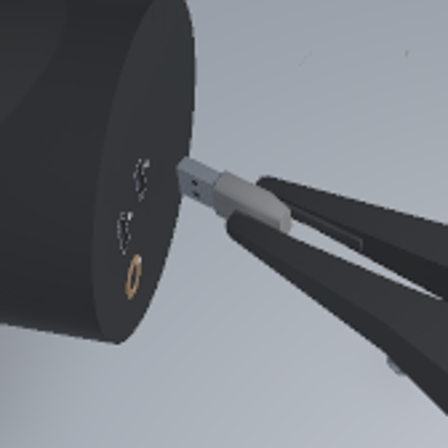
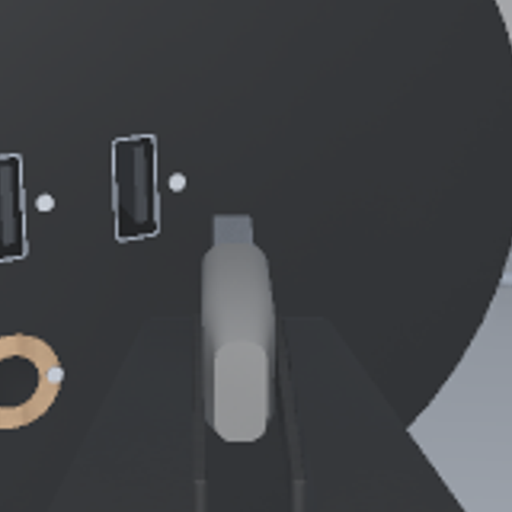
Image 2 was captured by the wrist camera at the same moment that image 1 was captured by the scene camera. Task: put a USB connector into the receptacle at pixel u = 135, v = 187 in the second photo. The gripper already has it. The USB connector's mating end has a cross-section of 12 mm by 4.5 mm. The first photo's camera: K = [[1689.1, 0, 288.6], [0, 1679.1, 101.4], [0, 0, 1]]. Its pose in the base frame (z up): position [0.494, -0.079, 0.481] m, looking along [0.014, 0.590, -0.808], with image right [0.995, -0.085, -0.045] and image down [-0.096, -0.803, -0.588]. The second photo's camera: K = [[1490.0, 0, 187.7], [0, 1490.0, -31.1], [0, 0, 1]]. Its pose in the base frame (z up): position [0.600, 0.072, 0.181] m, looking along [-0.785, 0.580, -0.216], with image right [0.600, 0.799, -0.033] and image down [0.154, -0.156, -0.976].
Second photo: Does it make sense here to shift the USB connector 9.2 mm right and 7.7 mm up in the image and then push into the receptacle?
Not yet. That move goes the wrong way. Tilt the USB connector's back end 20° right, pivoting on its tip. Turn it 2° counterclockwise, as seen from its back end. Move the USB connector 9.2 mm left and 7.7 mm up in the image. Then slide it straight in.
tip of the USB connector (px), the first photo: [182, 174]
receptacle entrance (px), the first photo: [140, 180]
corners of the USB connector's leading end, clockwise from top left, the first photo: [185, 154], [189, 181], [180, 193], [175, 166]
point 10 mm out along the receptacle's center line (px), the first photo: [177, 186]
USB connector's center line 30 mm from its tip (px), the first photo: [278, 220]
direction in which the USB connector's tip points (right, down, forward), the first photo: [-0.85, -0.39, 0.36]
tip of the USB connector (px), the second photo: [231, 263]
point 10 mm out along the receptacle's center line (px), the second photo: [162, 216]
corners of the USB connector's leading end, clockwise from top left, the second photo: [212, 215], [250, 215], [249, 311], [211, 311]
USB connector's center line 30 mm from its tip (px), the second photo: [239, 381]
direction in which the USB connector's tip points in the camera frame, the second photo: [0.00, -0.19, 0.98]
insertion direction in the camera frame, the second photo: [-0.34, -0.19, 0.92]
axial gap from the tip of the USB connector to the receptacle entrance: 8.2 mm
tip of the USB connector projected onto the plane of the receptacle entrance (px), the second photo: [206, 238]
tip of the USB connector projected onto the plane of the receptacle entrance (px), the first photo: [152, 169]
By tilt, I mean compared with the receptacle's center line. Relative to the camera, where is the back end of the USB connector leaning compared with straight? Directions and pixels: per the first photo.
Toward the camera
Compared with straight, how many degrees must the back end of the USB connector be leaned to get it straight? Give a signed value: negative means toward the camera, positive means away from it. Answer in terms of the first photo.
+12°
